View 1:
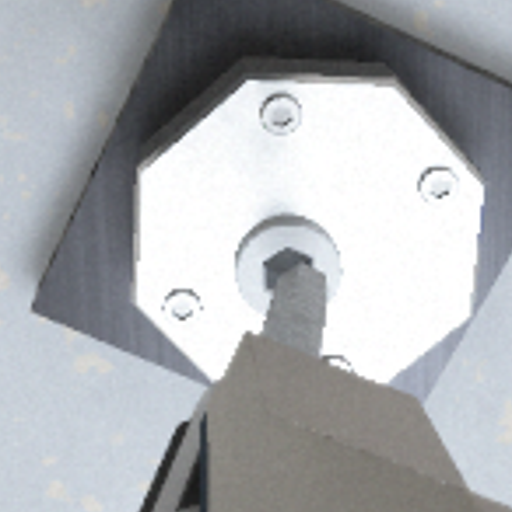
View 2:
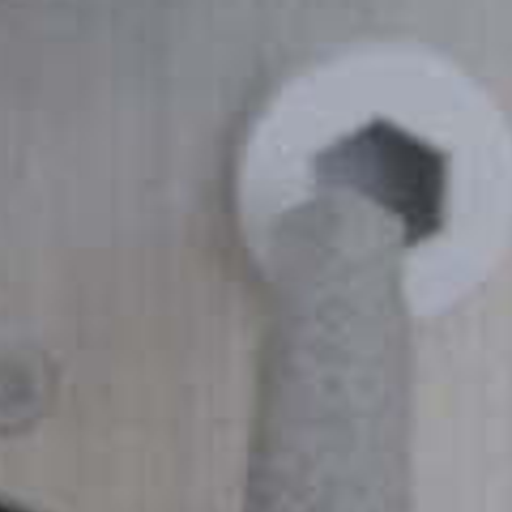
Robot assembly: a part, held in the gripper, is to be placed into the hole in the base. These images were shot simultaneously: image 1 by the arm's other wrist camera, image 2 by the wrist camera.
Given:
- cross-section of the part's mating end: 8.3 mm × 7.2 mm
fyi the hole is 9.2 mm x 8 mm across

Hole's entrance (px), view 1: (289, 273)
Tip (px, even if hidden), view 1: (303, 287)
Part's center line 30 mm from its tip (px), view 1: (289, 344)
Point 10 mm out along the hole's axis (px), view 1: (293, 298)
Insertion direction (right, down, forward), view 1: [0.00, -0.29, 0.96]
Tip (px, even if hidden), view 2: (339, 246)
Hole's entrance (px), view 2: (378, 196)
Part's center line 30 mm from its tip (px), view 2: (327, 508)
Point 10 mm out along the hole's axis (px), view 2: (389, 236)
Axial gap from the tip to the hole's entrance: 12 mm
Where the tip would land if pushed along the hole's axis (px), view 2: (327, 196)
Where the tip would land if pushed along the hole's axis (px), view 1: (297, 258)
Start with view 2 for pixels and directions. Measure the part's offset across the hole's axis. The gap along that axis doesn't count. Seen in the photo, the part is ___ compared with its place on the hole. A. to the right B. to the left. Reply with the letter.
B
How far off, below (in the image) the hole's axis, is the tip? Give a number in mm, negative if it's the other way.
0
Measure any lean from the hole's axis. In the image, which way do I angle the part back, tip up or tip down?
Tip down
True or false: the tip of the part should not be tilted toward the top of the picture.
True
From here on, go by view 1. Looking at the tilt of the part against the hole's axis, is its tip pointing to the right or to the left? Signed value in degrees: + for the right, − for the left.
6
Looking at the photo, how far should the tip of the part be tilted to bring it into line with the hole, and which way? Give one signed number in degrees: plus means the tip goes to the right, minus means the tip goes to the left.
-6°
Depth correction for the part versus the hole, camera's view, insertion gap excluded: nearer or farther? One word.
farther
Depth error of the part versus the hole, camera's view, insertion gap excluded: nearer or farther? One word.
nearer
